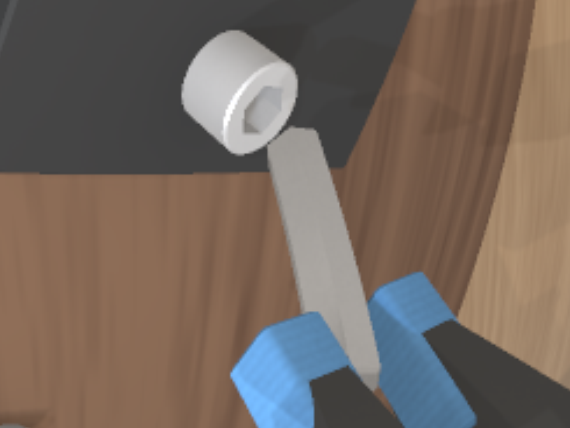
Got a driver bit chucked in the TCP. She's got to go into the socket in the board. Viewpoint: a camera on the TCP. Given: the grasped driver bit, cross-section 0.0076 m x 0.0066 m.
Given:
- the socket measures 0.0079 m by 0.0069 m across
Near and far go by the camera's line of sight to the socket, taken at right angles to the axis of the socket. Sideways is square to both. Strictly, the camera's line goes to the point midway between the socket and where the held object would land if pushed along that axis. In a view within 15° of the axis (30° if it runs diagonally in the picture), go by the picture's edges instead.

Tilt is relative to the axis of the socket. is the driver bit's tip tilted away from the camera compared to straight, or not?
yes

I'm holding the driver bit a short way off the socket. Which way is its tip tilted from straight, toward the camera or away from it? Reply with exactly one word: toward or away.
away

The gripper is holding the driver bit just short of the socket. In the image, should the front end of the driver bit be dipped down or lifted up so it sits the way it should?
down

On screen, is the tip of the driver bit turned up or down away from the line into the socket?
up

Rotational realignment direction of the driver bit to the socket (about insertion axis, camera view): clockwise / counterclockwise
clockwise

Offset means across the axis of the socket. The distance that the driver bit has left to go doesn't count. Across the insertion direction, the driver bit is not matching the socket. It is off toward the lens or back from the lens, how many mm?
Toward the lens, 2.8 mm.

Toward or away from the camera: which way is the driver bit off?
Toward the camera

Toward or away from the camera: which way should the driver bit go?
Away from the camera
